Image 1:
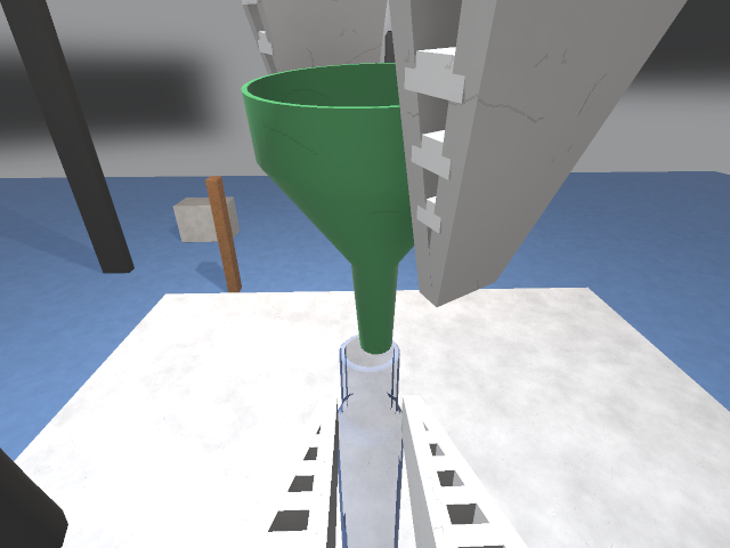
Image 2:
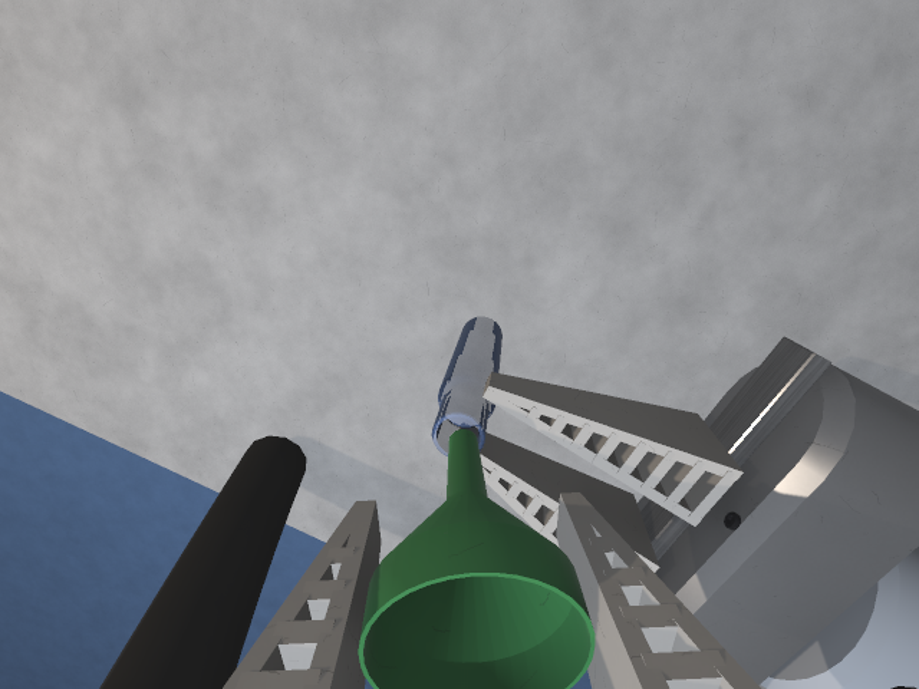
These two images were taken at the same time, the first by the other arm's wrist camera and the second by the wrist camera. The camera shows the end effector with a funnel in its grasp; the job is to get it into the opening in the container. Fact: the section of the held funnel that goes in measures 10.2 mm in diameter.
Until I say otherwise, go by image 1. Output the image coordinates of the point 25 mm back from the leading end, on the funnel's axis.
(374, 260)
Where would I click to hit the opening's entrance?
(369, 350)
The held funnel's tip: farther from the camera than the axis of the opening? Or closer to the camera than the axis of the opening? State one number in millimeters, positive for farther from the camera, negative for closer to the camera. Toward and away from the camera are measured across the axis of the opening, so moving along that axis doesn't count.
-1.2
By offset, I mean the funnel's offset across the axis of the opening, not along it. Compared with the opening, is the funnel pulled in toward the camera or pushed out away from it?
Pulled in
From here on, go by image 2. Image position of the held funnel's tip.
(463, 441)
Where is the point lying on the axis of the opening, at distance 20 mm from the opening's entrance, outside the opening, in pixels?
(448, 477)
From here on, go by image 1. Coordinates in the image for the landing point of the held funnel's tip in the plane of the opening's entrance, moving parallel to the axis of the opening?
(375, 353)
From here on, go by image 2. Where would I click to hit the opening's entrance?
(458, 436)
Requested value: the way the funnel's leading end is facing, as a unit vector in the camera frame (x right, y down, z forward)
[-0.03, -0.42, 0.91]
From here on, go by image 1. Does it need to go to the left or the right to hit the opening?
left
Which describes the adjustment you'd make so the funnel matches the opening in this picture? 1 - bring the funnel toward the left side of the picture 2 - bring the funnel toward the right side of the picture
1
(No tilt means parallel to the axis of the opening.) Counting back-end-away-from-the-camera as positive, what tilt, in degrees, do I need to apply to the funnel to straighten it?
10 degrees
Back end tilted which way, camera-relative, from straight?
Toward the camera.
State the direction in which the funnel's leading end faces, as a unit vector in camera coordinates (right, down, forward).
[0.03, 0.81, 0.59]
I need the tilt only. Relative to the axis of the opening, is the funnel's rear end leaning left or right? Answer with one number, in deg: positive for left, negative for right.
1
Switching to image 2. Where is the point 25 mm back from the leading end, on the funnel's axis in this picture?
(467, 505)
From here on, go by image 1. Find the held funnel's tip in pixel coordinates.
(375, 342)
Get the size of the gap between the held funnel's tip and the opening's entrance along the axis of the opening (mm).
3.5
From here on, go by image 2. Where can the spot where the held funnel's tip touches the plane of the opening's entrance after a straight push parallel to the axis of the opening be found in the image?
(464, 434)
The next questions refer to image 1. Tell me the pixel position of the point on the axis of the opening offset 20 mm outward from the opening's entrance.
(369, 281)
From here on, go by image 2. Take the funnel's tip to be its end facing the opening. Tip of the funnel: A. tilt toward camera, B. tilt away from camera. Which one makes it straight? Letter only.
B
